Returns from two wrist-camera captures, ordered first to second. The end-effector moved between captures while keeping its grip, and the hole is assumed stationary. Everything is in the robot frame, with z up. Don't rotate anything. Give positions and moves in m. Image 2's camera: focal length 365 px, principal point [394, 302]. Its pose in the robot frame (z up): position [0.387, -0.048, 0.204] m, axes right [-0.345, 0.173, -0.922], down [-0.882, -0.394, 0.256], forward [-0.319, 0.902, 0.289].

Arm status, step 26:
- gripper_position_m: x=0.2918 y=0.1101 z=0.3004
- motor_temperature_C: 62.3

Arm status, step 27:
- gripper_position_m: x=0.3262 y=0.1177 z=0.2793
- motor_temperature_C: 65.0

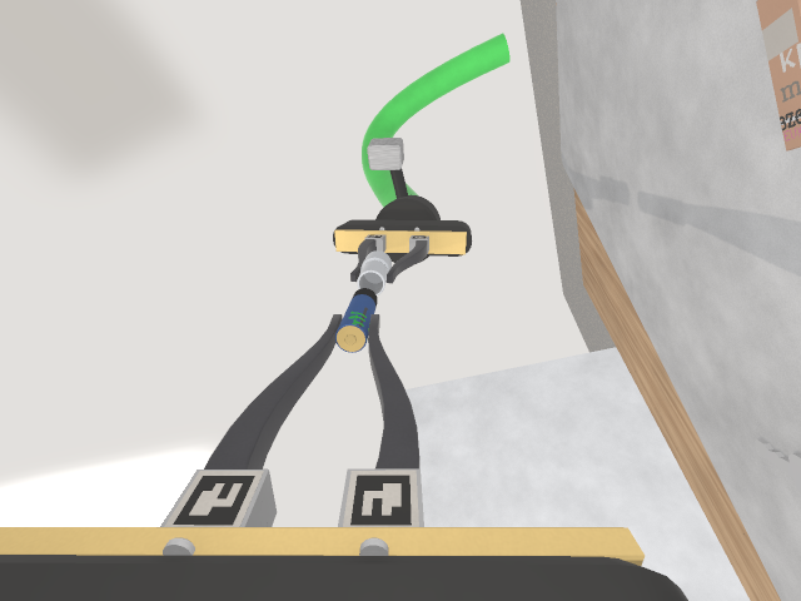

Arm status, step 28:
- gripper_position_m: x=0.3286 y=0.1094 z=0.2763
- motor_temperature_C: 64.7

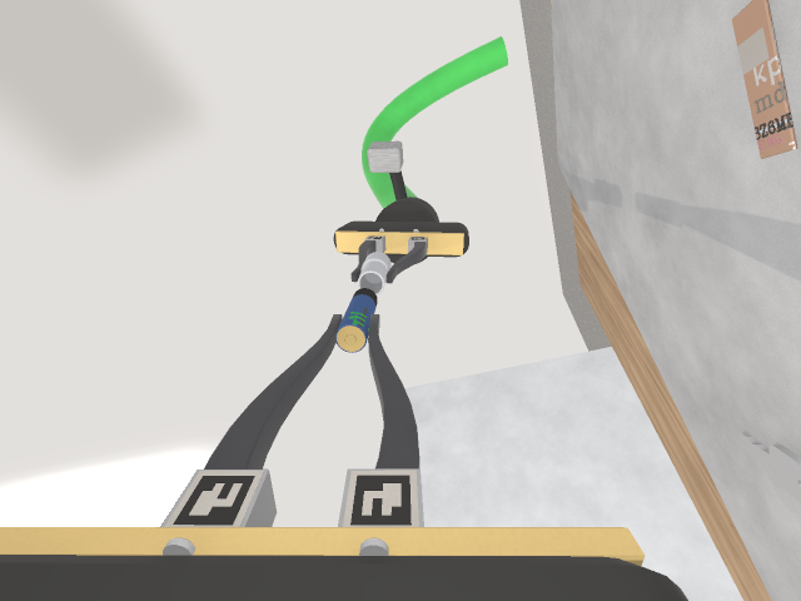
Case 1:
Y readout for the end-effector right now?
0.1094 m
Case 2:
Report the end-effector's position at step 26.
x=0.2918 y=0.1101 z=0.3004
